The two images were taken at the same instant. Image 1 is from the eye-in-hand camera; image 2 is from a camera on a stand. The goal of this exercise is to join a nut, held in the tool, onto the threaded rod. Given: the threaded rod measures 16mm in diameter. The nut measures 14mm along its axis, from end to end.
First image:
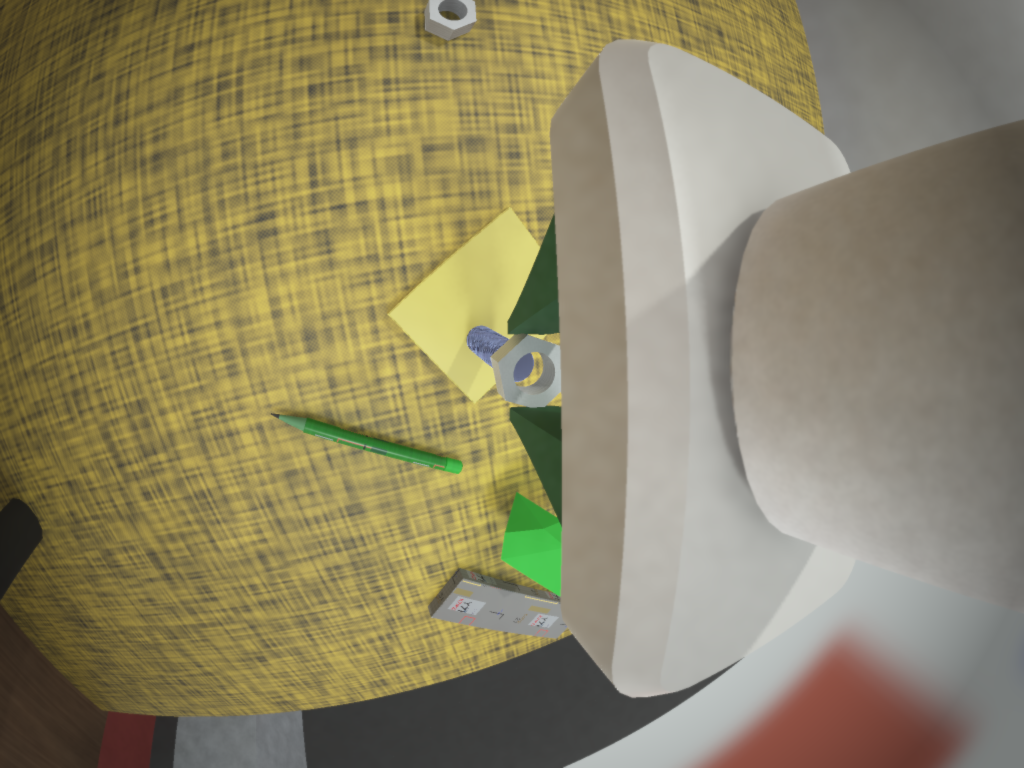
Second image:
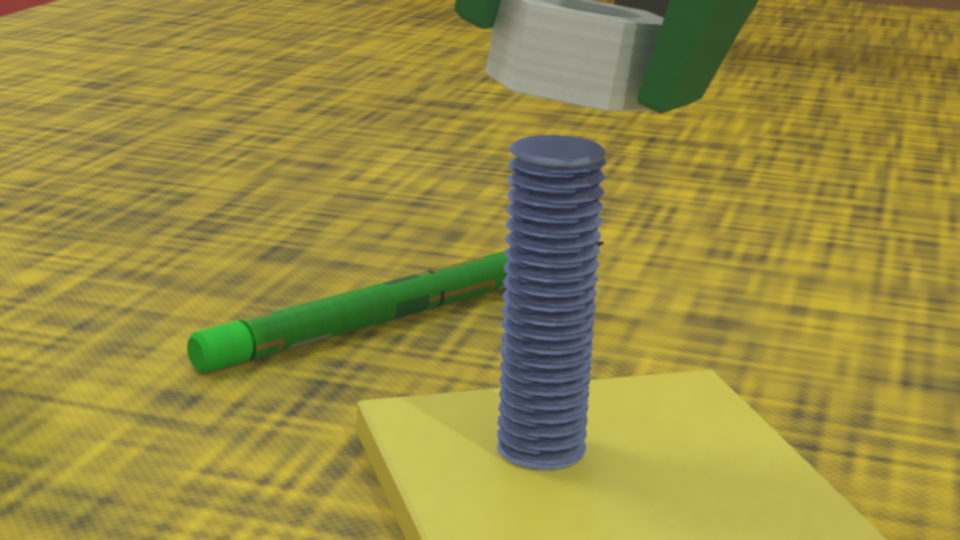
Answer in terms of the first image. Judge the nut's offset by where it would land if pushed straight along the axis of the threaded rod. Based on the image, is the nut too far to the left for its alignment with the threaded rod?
Yes
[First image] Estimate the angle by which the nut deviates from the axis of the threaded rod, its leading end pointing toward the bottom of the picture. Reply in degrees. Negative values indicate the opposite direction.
5.3
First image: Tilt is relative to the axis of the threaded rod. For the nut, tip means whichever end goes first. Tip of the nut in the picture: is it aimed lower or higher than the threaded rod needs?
lower
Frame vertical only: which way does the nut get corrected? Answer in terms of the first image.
Toward the bottom
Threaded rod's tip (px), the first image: [518, 365]
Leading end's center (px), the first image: [524, 366]
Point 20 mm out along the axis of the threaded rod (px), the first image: [538, 378]
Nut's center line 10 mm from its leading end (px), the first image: [531, 371]
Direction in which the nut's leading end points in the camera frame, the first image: [-0.26, -0.22, 0.94]
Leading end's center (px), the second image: [573, 92]
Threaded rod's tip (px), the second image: [558, 146]
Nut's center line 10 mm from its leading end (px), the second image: [585, 30]
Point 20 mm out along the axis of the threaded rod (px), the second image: [565, 23]
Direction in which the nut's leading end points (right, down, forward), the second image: [-0.17, 0.95, 0.27]
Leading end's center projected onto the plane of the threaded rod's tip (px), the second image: [570, 146]
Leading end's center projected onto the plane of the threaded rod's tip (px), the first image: [515, 361]
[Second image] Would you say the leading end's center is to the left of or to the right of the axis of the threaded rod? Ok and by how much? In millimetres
Right, 2.0 mm
